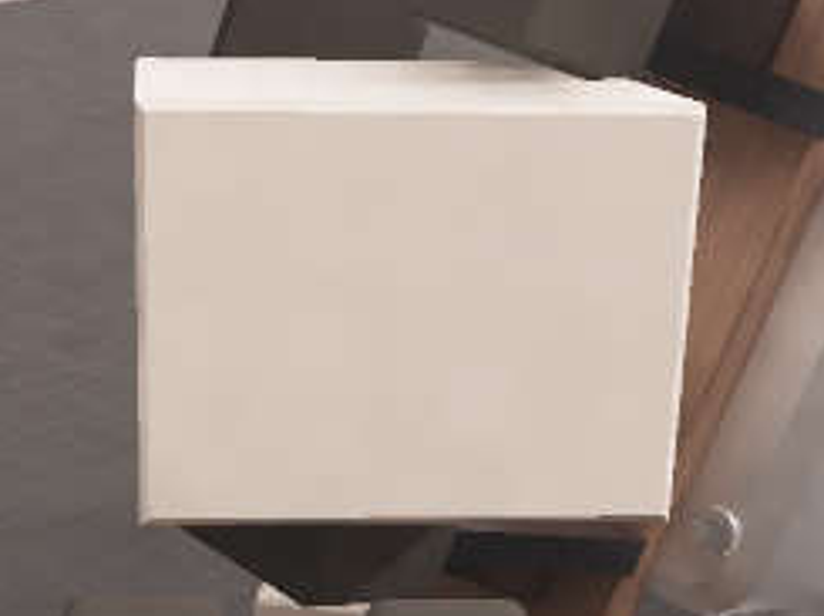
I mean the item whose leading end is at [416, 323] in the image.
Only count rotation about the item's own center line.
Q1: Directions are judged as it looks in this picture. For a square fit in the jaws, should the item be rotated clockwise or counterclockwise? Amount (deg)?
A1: clockwise, 19 degrees
